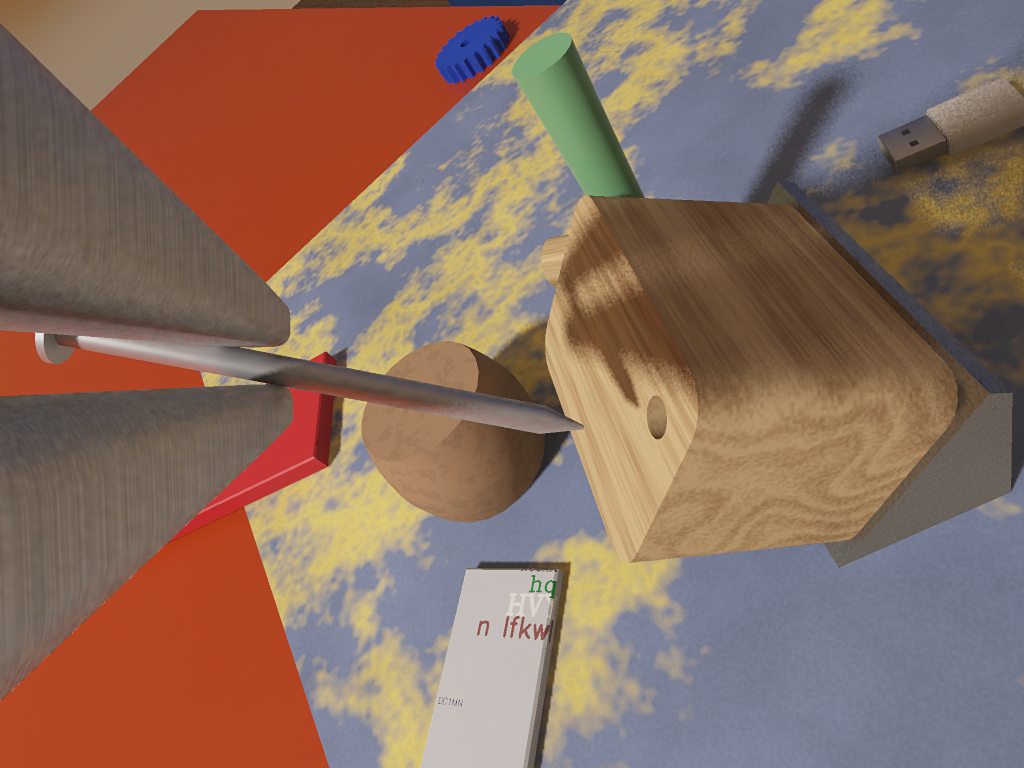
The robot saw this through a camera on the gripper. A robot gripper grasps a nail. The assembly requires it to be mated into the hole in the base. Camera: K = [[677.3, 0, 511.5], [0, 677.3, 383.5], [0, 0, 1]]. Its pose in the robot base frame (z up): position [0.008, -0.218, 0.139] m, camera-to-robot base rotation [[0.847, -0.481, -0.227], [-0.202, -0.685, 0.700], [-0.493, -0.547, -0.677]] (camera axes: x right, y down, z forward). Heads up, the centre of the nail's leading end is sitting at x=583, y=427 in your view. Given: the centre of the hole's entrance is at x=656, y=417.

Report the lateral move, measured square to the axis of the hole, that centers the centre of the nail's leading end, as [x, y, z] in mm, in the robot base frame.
[0.5, 0.6, 0.7]

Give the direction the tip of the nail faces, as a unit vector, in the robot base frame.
[0.70, -0.23, -0.68]

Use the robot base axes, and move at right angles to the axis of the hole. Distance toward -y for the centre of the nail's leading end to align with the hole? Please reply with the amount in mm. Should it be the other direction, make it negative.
-1

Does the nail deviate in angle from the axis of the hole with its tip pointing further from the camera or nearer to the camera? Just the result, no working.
Nearer

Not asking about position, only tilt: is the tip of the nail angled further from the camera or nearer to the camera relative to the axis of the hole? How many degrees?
6° nearer

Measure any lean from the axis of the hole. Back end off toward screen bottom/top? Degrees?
Toward screen top, 13°

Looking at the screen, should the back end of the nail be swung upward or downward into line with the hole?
downward

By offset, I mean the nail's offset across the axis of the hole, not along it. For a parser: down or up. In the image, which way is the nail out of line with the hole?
down

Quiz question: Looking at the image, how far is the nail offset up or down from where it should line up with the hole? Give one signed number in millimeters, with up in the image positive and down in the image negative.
-1 mm

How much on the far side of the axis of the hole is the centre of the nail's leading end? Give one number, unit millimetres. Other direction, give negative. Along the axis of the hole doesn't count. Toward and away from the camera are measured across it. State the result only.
0

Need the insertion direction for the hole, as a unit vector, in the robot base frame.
[0.78, 0.00, -0.63]

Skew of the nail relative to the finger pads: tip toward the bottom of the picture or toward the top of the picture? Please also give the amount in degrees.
12° down

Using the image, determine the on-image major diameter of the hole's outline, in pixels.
44

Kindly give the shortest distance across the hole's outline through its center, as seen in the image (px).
20

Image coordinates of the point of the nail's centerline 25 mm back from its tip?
x=419, y=396

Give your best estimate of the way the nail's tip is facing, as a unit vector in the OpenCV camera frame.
[0.97, 0.19, 0.14]

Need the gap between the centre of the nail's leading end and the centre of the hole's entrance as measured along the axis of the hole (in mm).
12

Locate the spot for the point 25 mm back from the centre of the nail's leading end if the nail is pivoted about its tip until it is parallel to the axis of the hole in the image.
x=418, y=435

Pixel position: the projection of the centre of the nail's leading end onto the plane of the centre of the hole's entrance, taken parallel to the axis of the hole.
x=656, y=423

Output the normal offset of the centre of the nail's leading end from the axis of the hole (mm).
1
